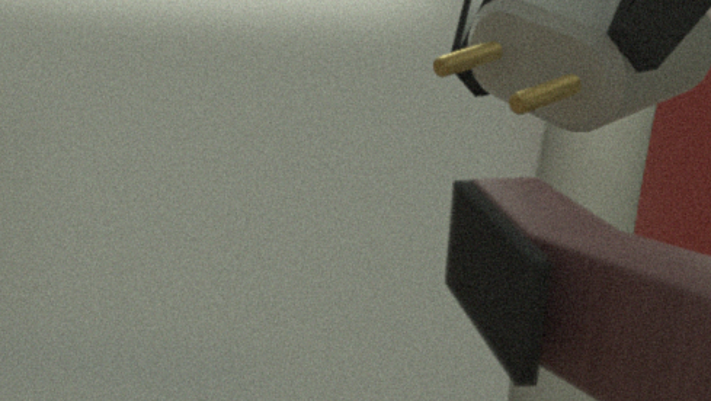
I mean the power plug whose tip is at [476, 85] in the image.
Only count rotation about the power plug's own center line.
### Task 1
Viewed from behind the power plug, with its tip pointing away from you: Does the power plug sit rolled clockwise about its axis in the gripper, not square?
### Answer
No
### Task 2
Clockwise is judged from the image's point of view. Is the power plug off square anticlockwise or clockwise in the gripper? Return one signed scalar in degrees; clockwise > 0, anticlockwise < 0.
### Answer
31
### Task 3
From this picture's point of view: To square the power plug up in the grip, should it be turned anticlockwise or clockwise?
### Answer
Anticlockwise
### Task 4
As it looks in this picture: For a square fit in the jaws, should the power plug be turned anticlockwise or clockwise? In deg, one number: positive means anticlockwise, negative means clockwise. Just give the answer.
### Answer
31
